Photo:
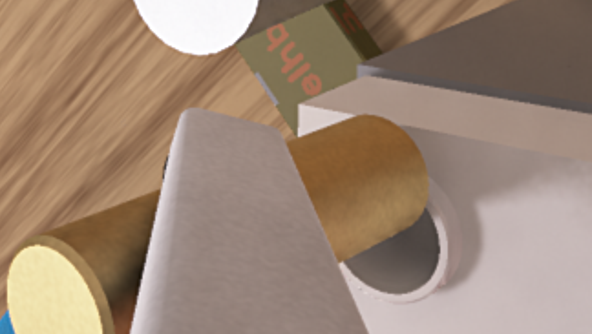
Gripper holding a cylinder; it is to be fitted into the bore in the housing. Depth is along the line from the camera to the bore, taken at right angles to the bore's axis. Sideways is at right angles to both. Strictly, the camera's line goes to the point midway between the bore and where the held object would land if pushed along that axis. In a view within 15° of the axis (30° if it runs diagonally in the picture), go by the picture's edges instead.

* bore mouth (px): (383, 236)
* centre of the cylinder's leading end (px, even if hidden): (378, 172)
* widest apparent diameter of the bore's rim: 124 px
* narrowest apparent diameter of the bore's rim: 98 px
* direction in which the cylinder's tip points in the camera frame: [0.71, -0.16, 0.68]
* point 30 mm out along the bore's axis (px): (260, 317)
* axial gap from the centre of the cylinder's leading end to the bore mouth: 2.3 mm
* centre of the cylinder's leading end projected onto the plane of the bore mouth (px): (386, 167)
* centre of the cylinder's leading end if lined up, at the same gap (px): (375, 241)
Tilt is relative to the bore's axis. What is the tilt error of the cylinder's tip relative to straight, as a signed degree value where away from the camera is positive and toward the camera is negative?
-4.2°
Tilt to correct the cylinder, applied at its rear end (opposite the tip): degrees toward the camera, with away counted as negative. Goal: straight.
4.2°
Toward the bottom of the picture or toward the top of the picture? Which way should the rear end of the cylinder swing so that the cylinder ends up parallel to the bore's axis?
down
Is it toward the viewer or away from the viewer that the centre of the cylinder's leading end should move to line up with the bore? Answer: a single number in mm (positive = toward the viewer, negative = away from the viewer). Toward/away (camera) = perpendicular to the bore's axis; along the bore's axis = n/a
-6.5
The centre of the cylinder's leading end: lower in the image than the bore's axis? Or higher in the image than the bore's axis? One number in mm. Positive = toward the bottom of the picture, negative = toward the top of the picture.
-7.5
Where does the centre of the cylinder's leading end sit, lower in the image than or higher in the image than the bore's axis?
higher
